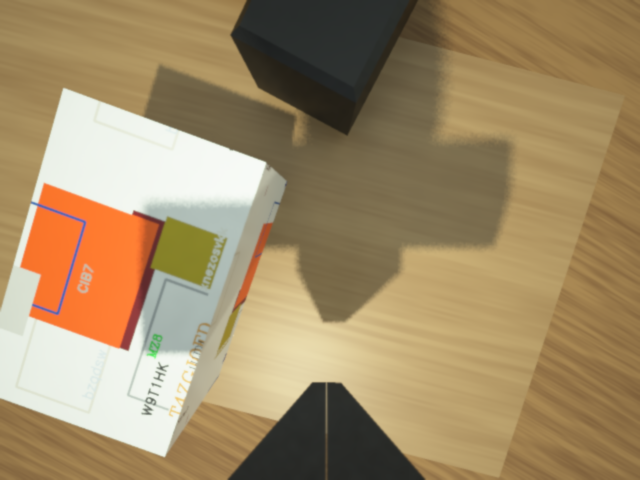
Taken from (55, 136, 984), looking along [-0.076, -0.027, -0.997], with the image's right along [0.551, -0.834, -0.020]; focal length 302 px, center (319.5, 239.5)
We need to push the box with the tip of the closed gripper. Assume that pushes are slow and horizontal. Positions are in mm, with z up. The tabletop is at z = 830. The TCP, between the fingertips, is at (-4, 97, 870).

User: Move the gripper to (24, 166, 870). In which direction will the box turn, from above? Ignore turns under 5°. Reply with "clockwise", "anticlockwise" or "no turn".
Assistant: anticlockwise

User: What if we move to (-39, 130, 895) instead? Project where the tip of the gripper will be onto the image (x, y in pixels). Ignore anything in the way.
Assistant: (178, 473)
